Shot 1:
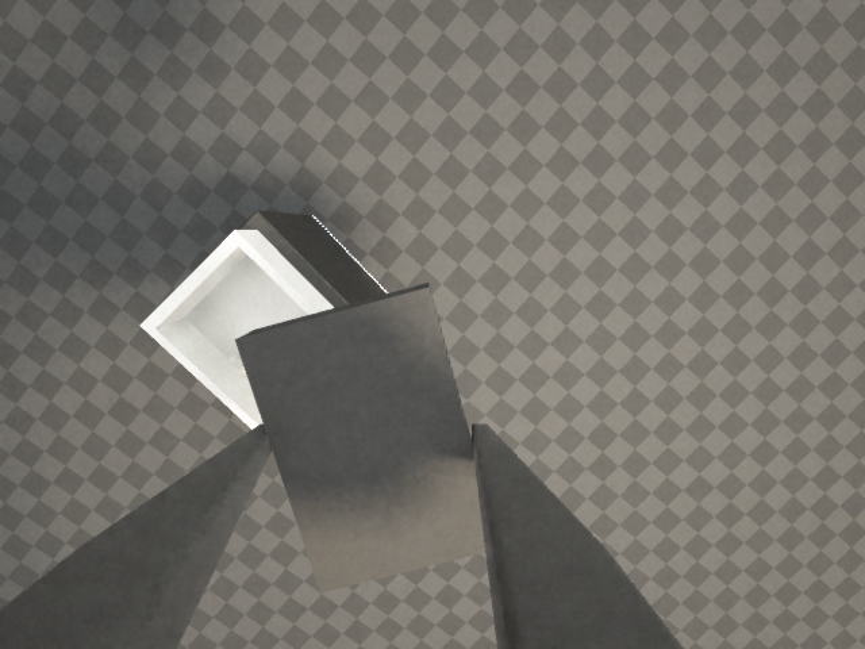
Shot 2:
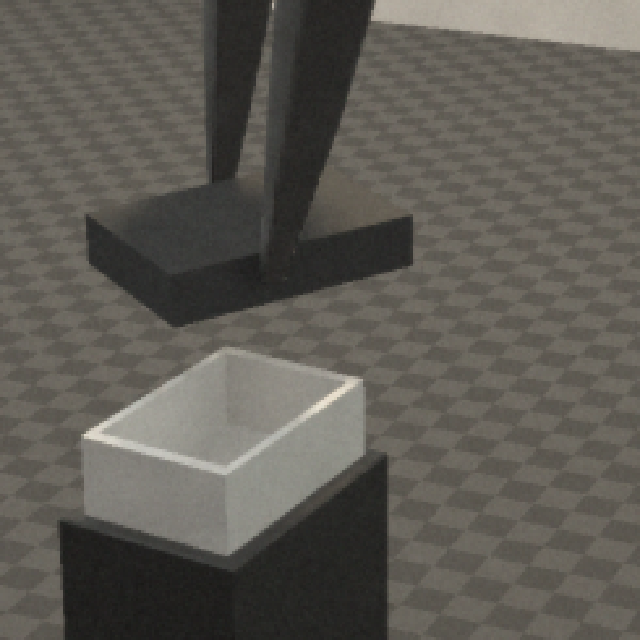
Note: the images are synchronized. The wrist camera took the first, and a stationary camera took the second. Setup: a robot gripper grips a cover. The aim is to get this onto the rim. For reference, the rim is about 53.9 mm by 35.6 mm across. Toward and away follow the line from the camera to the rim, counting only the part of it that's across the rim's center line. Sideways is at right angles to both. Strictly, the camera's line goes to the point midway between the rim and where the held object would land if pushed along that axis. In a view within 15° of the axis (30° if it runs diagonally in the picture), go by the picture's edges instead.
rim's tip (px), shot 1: (264, 353)
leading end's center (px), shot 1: (377, 426)
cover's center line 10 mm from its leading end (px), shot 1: (373, 443)
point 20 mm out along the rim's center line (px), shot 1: (238, 374)
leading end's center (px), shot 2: (249, 265)
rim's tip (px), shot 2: (225, 407)
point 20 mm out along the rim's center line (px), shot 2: (223, 319)
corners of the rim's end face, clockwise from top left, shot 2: (81, 436), (225, 345), (363, 379), (225, 475)
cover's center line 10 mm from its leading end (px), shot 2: (247, 223)
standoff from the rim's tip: 19 mm
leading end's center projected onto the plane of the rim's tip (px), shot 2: (251, 343)
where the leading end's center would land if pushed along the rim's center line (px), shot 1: (383, 400)
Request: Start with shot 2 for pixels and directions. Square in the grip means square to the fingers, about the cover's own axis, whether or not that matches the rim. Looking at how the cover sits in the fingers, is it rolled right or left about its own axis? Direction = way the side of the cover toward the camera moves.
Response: right
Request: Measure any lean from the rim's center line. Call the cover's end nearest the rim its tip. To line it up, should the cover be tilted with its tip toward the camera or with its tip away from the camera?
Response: Tilt it 2° with its tip toward the camera.
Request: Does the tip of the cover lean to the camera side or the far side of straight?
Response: It leans to the far side, by 2°.
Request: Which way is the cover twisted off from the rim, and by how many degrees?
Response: Clockwise, 28°
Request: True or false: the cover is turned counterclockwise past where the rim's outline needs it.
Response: False
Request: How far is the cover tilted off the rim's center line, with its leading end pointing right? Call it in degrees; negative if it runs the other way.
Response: 1
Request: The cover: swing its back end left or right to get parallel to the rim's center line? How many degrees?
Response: right, 1 degree
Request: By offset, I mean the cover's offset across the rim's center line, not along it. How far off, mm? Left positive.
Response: -6 mm
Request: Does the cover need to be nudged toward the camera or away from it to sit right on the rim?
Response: Toward it
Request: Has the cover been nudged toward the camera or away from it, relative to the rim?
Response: Away from it
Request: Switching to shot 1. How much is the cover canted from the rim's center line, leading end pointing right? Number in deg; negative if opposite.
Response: 2
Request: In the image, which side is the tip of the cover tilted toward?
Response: Right
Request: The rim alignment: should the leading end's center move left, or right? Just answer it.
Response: left
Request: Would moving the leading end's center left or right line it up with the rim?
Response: left
